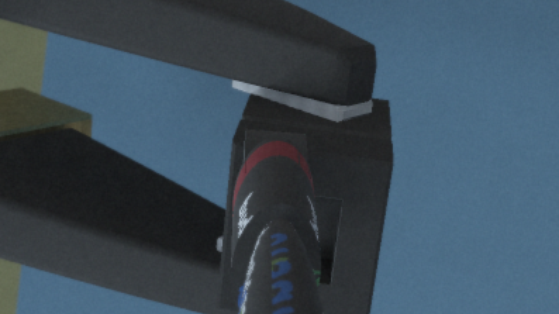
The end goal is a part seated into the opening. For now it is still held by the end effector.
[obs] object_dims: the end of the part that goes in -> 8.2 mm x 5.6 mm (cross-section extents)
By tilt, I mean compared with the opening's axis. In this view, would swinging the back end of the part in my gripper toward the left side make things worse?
No
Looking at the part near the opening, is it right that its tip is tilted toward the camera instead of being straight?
Yes
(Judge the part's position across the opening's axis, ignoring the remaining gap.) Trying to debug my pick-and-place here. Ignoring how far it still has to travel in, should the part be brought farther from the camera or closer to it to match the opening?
Farther
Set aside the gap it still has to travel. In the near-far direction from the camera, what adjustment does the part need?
Move it farther from the camera.
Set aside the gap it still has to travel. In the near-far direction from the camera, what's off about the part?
It's too near the camera.
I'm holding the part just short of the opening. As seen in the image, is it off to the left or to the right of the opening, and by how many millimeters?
To the left, 4.2 mm
